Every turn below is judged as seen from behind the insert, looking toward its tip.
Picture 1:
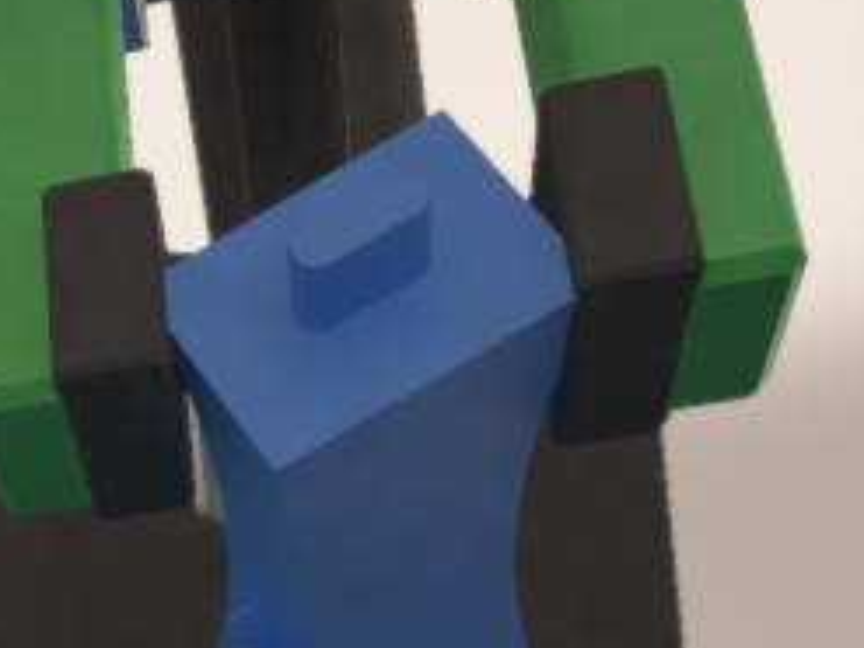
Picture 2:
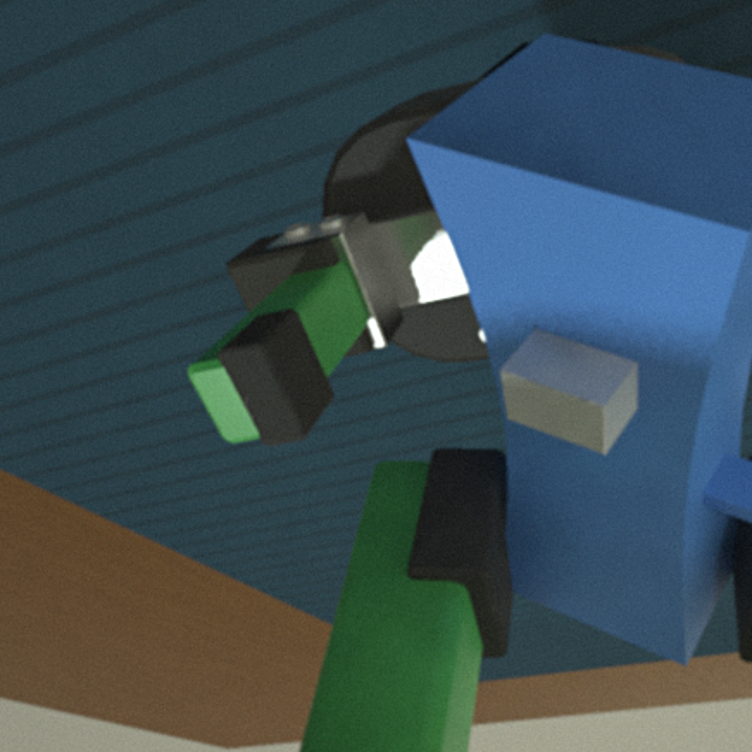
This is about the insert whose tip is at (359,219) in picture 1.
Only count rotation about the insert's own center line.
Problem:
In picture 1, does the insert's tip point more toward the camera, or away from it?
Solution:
Toward
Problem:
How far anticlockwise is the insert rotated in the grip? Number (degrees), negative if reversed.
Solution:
-25
